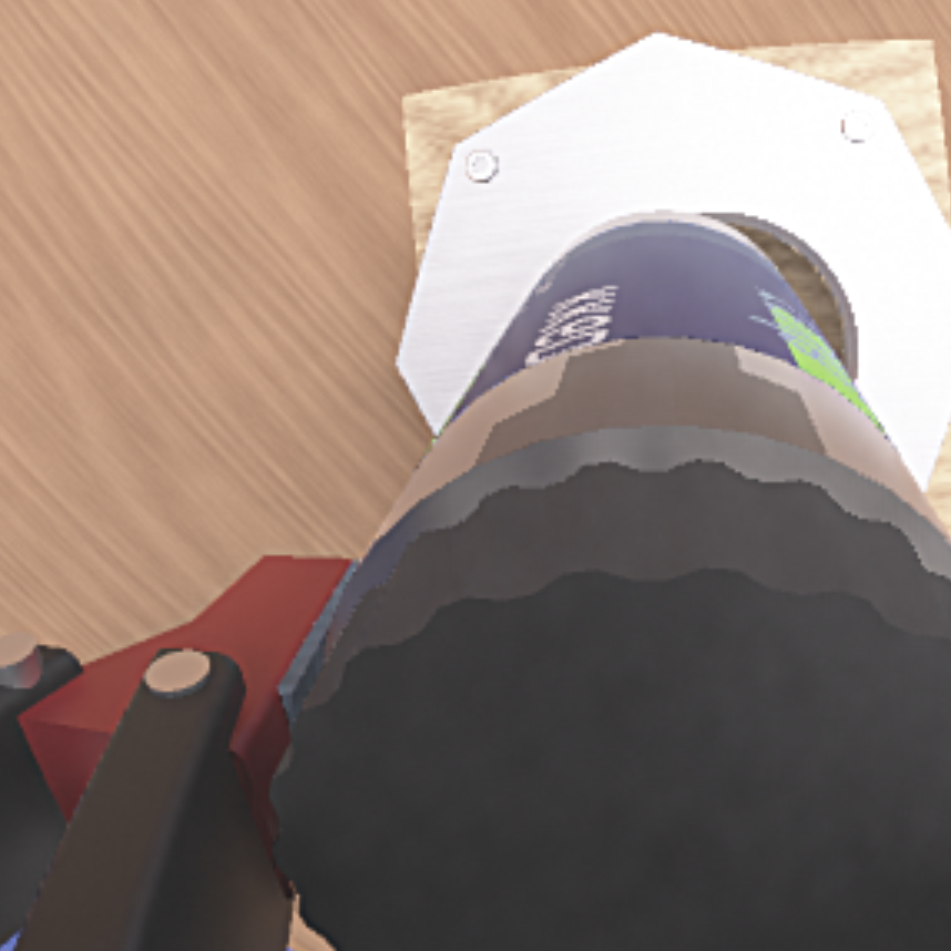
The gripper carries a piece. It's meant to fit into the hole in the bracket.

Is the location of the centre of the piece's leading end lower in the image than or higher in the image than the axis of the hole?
Higher
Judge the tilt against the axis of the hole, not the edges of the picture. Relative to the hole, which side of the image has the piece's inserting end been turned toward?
Left
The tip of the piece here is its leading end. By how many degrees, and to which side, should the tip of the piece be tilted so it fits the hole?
3° to the right
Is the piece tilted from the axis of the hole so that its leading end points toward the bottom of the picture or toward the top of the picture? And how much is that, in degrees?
Up, 11°
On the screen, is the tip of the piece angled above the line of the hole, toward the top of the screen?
Yes
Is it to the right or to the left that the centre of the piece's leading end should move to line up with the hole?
Right
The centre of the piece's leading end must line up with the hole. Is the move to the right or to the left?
Right
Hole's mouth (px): [717, 354]
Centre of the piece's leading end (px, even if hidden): [662, 346]
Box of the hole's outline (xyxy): [585, 221, 849, 484]
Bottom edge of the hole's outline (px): [716, 484]
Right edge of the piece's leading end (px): [788, 345]
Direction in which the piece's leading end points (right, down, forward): [-0.01, -0.37, 0.93]
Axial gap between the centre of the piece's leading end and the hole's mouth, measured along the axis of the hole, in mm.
Hard to tell from nearly end-on: roughly 13 to 31 mm. A look from the side would settle it.
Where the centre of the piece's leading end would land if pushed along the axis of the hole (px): [666, 340]
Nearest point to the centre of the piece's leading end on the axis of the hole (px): [717, 361]
